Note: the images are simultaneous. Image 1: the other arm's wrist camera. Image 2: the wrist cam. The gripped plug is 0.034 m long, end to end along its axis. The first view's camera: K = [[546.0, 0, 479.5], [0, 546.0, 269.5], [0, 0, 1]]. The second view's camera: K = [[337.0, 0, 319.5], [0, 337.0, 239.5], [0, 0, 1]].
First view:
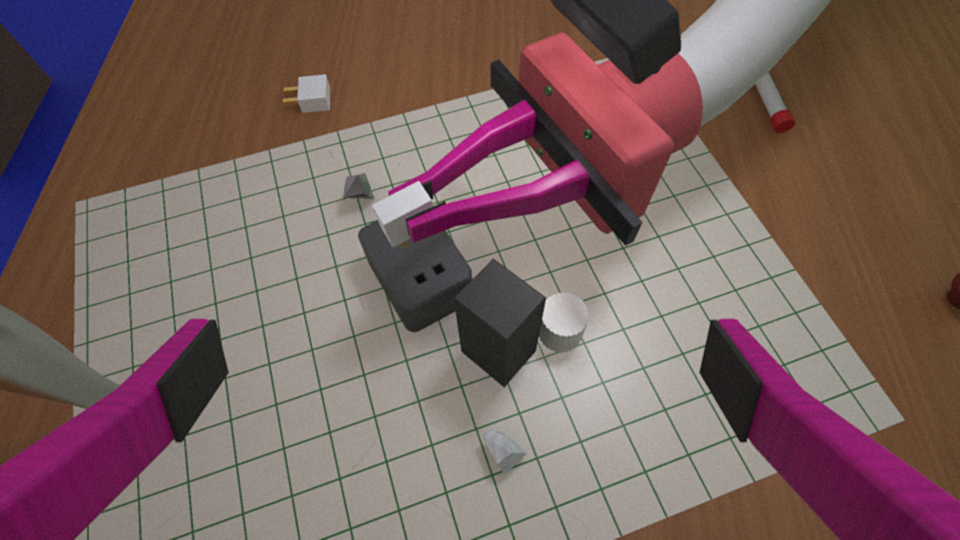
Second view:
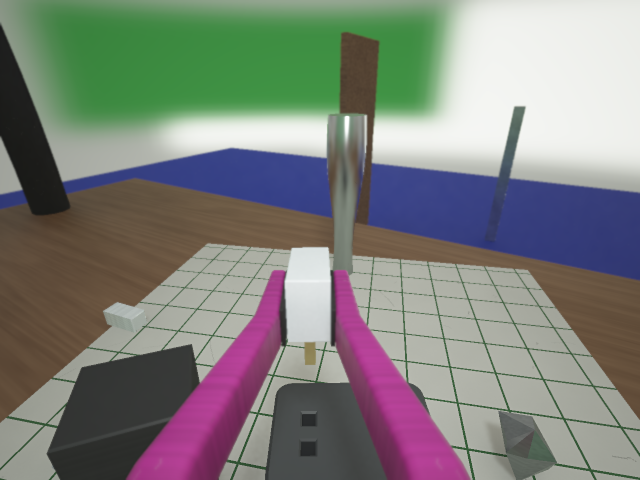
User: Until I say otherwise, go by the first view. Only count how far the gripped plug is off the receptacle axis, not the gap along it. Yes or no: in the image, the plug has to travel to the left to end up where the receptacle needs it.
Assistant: No

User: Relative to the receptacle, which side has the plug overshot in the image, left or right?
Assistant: Left

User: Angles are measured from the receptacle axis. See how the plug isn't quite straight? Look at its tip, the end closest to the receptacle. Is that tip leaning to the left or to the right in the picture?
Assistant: Right

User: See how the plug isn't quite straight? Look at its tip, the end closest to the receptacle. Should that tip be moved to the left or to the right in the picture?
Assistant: Left

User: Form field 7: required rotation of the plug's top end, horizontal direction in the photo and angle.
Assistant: Right, 3°
